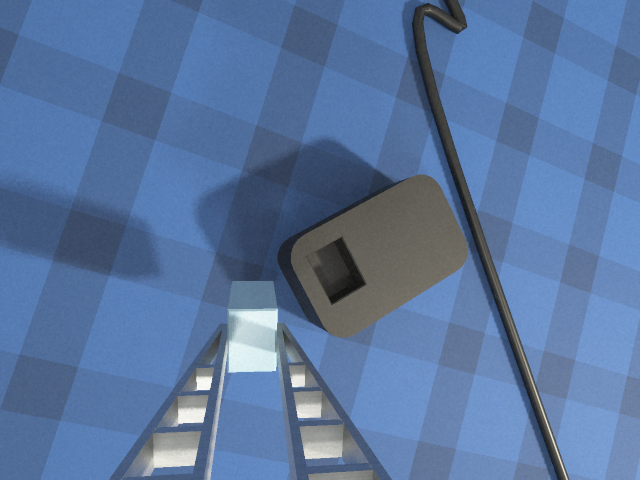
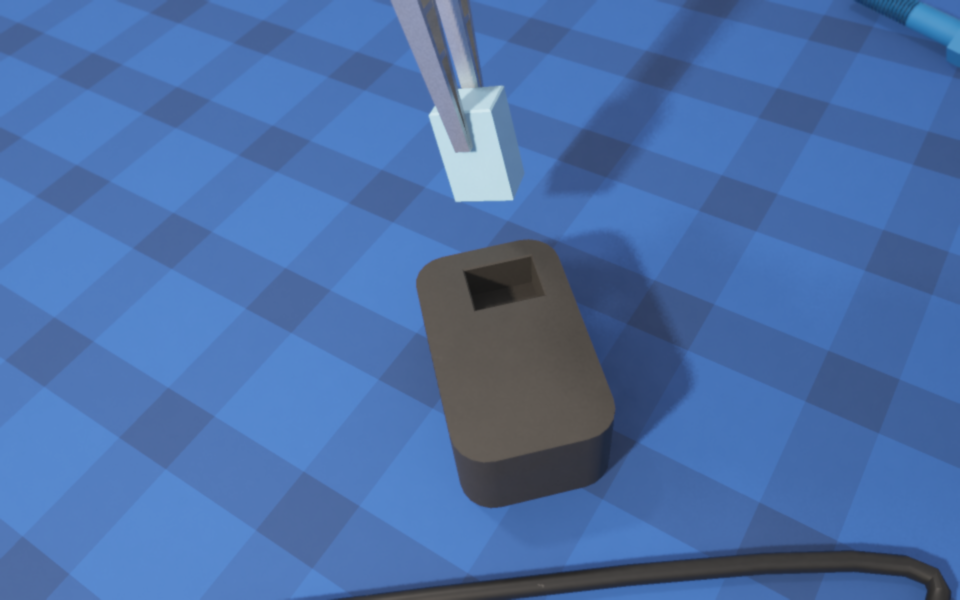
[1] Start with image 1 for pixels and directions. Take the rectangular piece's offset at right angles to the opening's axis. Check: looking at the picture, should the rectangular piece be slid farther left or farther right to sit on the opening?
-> Farther right

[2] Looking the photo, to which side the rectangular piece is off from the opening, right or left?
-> Left

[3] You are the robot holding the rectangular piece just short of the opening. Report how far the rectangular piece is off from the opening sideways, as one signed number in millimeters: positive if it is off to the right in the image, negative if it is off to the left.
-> -30.3 mm

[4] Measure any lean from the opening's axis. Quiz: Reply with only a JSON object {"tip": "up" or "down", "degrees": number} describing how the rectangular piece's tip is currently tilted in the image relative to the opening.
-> {"tip": "up", "degrees": 12}

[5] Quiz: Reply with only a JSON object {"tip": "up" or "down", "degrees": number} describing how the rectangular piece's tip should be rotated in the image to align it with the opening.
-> {"tip": "down", "degrees": 12}

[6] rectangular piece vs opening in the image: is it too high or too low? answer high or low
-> low

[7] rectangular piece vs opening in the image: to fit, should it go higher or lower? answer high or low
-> high

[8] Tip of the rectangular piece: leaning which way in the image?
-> Right

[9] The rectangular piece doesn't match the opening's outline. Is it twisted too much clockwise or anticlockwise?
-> clockwise

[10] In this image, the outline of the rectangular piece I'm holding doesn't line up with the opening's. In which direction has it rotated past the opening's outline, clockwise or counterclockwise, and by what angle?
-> Clockwise, 28°.
